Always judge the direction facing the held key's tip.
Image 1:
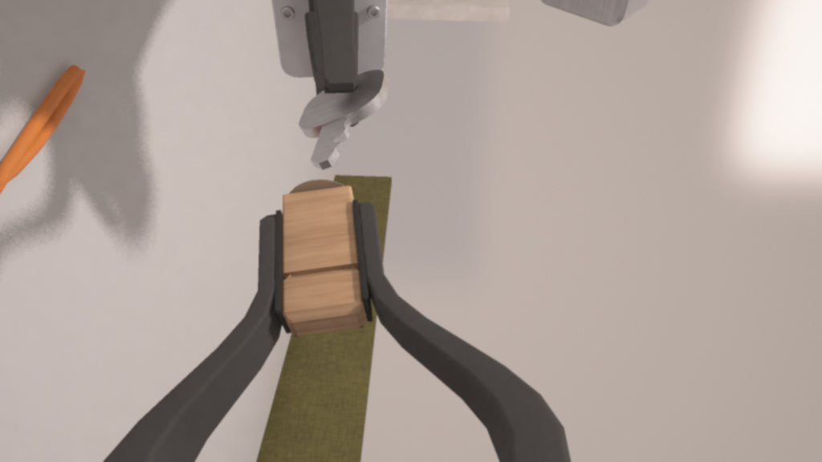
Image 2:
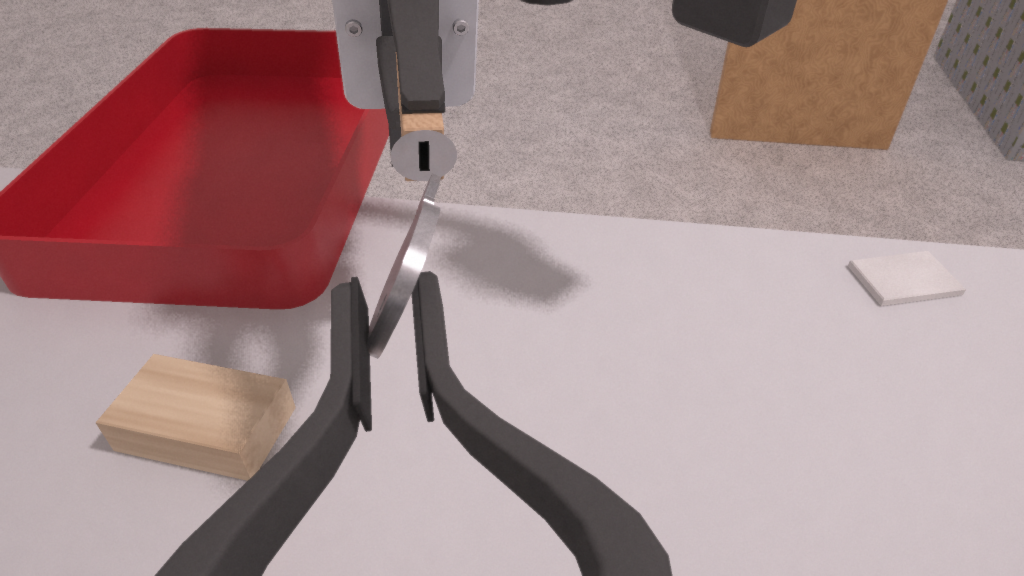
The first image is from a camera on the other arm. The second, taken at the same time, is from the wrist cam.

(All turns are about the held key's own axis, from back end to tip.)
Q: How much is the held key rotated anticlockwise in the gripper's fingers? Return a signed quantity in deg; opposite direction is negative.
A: 29
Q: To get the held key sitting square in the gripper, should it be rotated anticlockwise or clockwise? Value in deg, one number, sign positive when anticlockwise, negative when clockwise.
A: -29
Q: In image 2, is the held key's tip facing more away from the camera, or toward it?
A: Away
